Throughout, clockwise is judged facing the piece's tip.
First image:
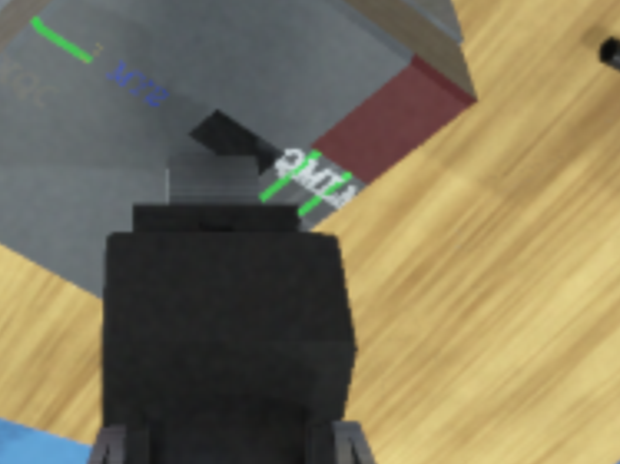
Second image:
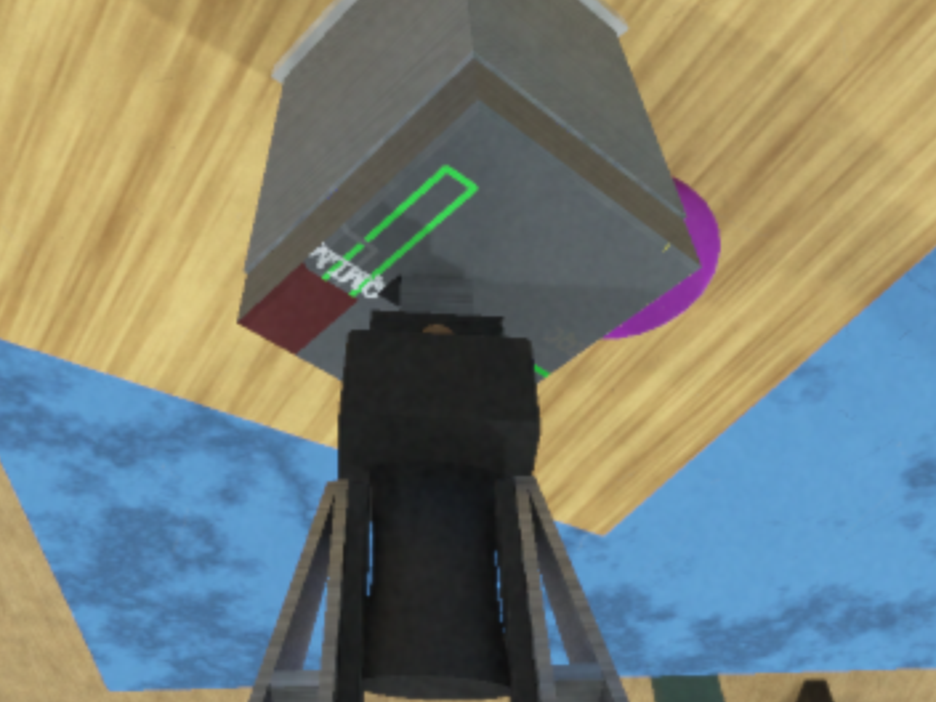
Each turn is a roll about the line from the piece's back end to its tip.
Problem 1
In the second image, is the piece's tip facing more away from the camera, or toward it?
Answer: away
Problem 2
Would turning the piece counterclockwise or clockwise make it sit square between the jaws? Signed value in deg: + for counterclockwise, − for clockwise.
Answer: -4
